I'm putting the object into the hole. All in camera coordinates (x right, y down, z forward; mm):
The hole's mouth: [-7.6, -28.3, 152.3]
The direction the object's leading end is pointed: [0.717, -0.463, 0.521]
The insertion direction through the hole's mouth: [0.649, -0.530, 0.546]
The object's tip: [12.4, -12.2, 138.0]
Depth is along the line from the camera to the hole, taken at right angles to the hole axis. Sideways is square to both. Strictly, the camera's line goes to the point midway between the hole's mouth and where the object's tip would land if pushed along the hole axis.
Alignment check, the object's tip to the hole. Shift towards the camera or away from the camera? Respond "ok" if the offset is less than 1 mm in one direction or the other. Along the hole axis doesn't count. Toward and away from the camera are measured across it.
Away

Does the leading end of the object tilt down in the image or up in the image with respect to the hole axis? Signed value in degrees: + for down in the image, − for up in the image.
+5

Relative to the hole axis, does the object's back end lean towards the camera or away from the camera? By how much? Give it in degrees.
2 deg away

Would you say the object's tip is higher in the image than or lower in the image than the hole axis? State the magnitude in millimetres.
23.1 mm lower
